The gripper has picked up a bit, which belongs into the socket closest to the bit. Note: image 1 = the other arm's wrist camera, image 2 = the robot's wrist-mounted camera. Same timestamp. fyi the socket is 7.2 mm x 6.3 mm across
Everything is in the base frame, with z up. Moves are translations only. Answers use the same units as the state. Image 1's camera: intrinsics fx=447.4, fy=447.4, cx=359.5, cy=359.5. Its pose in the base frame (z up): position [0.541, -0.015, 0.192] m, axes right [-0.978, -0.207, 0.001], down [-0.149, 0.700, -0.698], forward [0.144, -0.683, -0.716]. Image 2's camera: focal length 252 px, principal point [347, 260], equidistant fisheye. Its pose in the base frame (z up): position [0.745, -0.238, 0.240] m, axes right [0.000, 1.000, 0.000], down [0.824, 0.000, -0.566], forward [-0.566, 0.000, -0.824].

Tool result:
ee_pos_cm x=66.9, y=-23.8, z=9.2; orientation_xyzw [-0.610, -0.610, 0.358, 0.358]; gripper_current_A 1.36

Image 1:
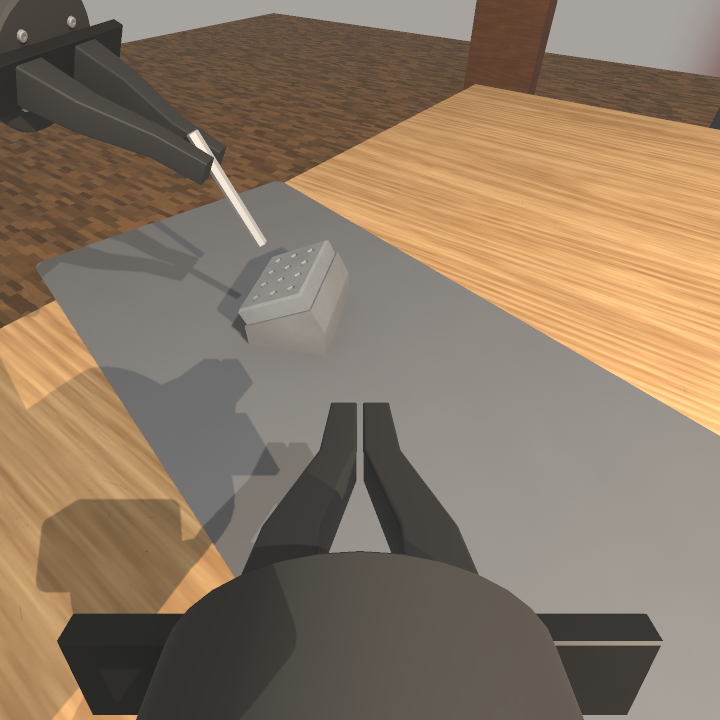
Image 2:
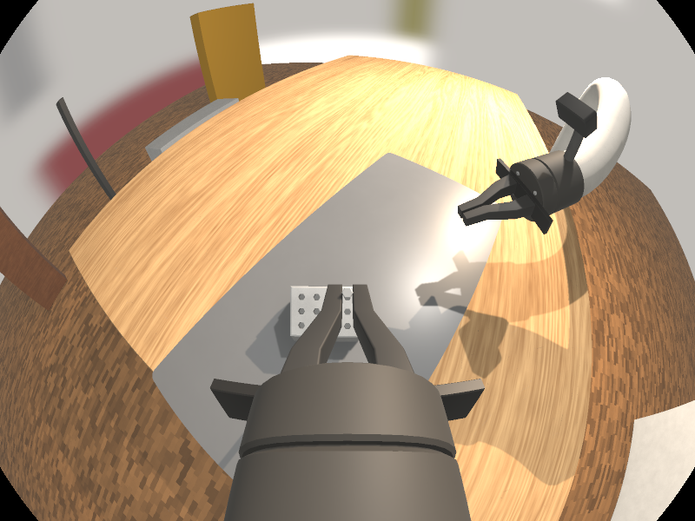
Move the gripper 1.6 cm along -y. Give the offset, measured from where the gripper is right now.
x=0.0, y=-1.6, z=0.0
